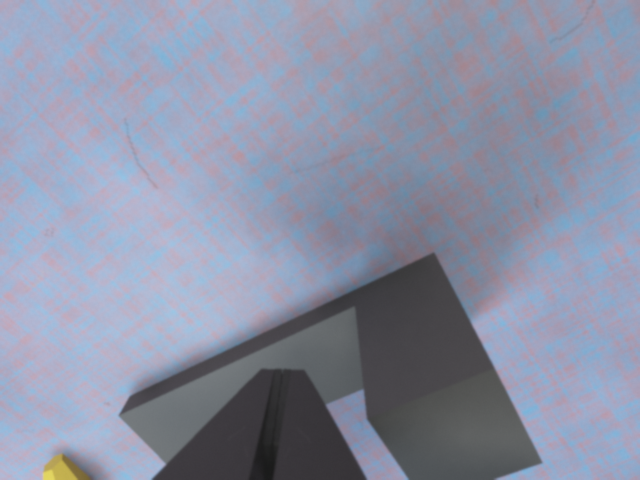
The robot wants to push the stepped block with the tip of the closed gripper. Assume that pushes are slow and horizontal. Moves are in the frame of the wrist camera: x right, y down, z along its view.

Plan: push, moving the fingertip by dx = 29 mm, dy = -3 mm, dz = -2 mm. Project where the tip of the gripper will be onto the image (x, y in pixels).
(397, 381)

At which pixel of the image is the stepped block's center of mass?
(355, 371)

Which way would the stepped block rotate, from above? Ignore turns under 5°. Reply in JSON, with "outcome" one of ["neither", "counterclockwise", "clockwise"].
{"outcome": "clockwise"}

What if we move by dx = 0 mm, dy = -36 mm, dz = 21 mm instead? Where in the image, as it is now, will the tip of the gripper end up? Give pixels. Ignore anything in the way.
(289, 249)

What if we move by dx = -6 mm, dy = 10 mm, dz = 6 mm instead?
(263, 418)
